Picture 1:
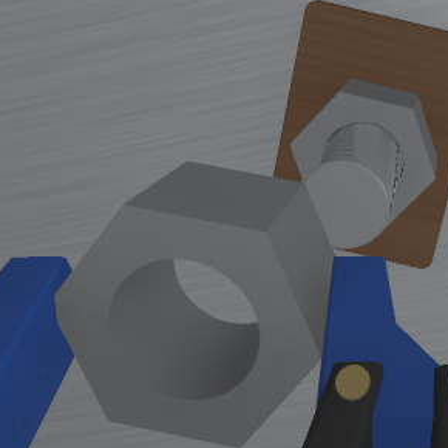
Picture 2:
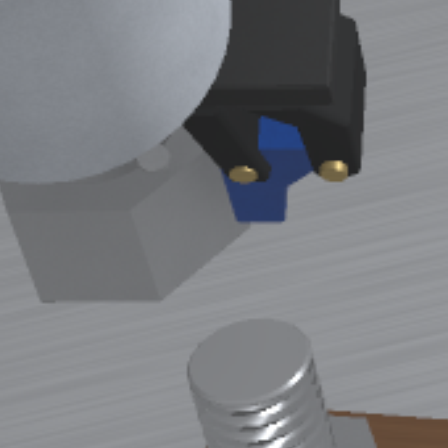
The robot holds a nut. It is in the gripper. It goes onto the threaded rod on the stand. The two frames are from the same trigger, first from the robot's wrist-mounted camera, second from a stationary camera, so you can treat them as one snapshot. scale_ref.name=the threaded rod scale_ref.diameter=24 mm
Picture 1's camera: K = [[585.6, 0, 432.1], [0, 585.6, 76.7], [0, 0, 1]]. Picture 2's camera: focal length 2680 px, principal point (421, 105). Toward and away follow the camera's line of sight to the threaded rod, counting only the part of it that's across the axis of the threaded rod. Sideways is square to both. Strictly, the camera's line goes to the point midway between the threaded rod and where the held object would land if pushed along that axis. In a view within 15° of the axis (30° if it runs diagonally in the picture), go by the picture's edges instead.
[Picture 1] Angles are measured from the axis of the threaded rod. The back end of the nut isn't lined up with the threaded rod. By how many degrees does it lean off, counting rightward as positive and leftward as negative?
-2°

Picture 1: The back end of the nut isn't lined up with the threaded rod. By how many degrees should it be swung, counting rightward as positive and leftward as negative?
+2°
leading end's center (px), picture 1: (235, 265)
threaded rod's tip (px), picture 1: (342, 206)
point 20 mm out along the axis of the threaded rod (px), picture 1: (324, 245)
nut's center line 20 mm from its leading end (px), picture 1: (184, 329)
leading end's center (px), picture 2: (133, 230)
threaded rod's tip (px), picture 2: (248, 358)
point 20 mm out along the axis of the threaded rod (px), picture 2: (226, 275)
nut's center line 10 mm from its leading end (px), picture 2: (118, 186)
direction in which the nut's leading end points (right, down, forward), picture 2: [0.20, 0.79, 0.58]
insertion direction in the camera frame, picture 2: [0.16, 0.79, 0.59]
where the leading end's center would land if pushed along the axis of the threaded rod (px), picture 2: (171, 360)
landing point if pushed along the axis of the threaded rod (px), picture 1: (282, 200)
